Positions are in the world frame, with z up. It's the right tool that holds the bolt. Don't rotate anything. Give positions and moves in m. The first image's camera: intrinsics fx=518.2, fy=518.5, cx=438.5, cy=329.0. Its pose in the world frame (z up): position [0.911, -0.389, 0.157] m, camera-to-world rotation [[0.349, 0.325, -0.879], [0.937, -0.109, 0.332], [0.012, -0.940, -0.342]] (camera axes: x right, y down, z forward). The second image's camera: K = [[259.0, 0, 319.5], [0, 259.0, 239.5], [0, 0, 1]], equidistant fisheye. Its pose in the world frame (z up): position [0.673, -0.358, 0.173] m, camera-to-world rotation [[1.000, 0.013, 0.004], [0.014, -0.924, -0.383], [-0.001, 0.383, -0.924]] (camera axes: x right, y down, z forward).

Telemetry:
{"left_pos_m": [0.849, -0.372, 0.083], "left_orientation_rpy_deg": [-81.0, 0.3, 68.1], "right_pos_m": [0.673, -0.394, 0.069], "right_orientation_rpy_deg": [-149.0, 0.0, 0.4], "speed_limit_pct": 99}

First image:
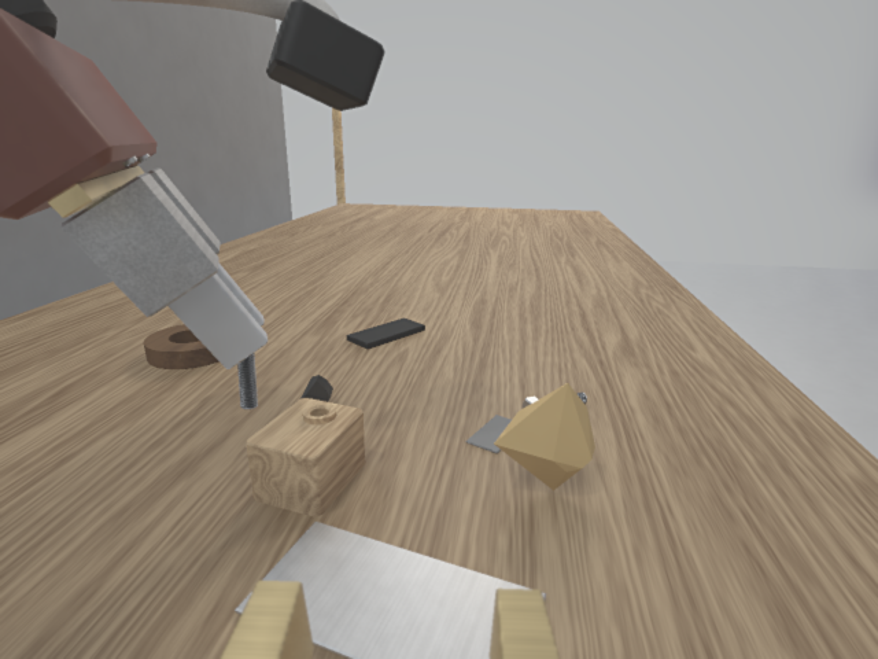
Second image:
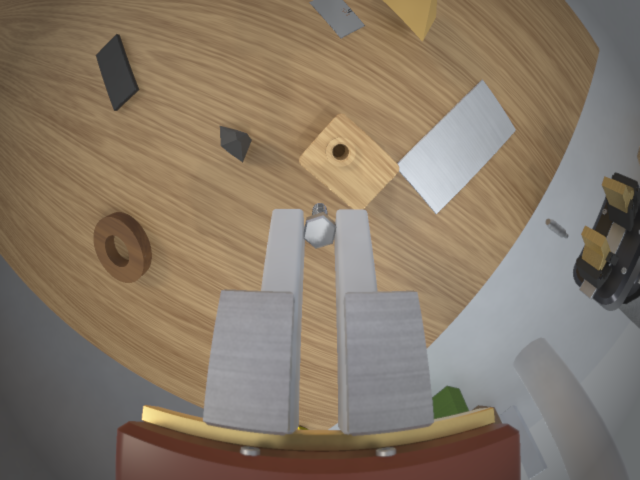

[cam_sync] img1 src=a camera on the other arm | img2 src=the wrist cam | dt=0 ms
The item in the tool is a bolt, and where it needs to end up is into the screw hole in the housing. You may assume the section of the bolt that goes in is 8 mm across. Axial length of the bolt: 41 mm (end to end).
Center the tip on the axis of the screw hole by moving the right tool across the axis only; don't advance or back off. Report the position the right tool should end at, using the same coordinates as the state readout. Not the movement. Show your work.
Now at [0.673, -0.394, 0.069]
Move by [0.011, 0.031, 0.000]
x: 0.673 + 0.011 = 0.684
y: -0.394 + 0.031 = -0.363
z: 0.069 + 0.000 = 0.069
So: [0.684, -0.363, 0.069]
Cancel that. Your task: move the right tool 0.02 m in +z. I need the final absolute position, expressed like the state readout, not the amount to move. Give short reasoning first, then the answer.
Now at [0.673, -0.394, 0.069]
Move by [0.000, 0.000, 0.020]
x: 0.673 + 0.000 = 0.673
y: -0.394 + 0.000 = -0.394
z: 0.069 + 0.020 = 0.089
So: [0.673, -0.394, 0.089]
